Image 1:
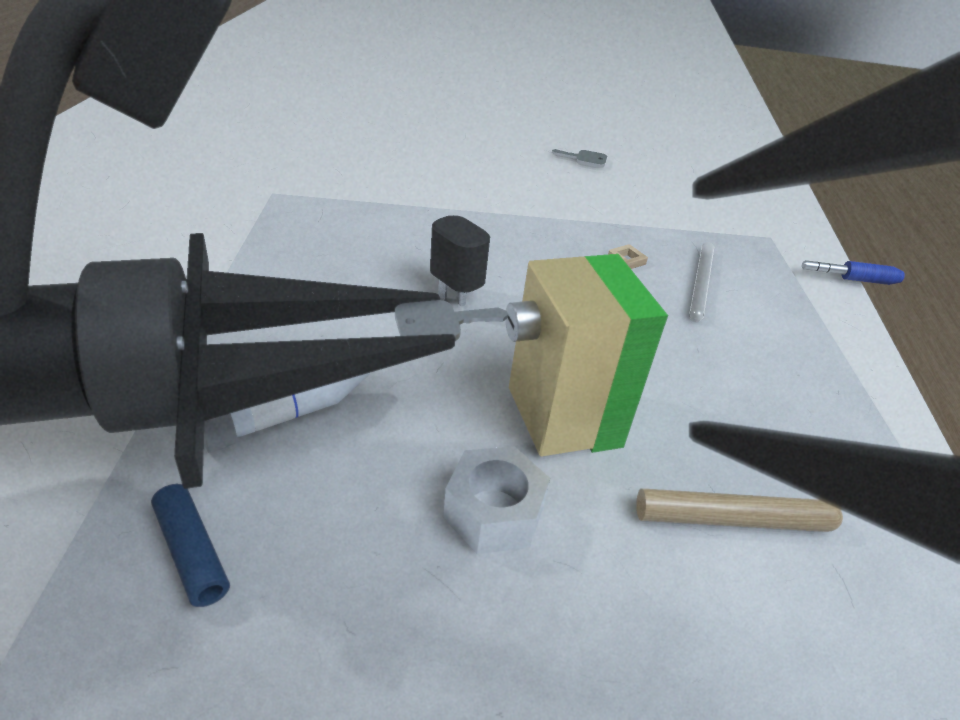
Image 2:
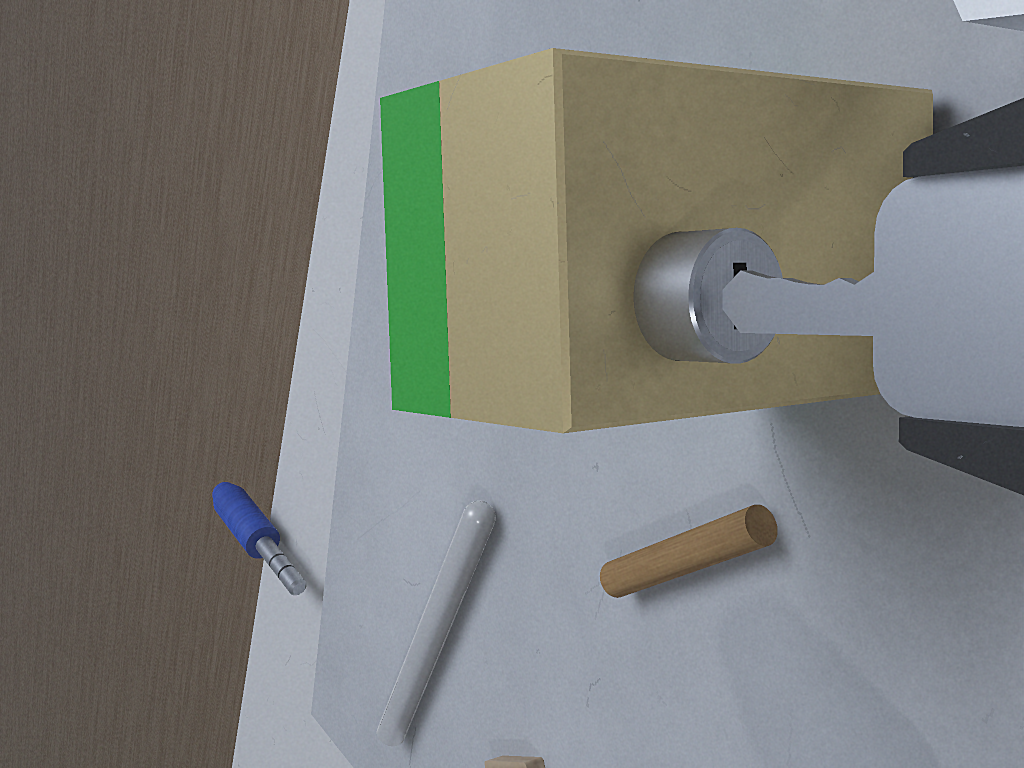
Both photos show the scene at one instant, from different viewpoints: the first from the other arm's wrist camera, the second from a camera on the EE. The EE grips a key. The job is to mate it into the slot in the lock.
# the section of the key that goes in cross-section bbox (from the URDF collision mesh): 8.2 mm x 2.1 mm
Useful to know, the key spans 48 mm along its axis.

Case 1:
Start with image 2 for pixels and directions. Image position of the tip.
(728, 299)
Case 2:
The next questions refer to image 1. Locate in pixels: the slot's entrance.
(511, 322)
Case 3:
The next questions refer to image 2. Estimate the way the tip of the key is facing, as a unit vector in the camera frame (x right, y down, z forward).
[-0.58, -0.05, 0.81]
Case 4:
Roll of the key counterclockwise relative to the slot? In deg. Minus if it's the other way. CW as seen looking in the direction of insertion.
-2
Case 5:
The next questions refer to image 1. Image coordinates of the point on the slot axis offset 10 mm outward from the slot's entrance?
(489, 324)
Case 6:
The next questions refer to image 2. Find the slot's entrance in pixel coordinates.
(740, 295)
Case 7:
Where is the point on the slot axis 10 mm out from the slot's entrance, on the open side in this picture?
(800, 295)
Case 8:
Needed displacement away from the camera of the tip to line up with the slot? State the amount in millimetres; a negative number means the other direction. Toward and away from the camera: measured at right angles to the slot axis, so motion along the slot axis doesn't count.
4.4
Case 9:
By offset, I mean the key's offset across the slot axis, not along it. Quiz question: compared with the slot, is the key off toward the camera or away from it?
Toward it
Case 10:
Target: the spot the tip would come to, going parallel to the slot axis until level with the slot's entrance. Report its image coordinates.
(715, 299)
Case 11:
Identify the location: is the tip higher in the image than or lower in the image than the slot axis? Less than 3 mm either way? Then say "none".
none
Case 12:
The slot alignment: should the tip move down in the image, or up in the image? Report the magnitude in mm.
0.4 mm up
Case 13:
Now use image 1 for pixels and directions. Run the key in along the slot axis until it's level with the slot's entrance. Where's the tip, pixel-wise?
(512, 313)
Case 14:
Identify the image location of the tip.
(507, 314)
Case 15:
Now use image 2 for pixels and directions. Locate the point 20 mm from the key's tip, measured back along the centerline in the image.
(859, 298)
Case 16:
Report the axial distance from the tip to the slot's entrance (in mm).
2.3
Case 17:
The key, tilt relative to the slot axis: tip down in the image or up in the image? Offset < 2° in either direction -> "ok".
ok
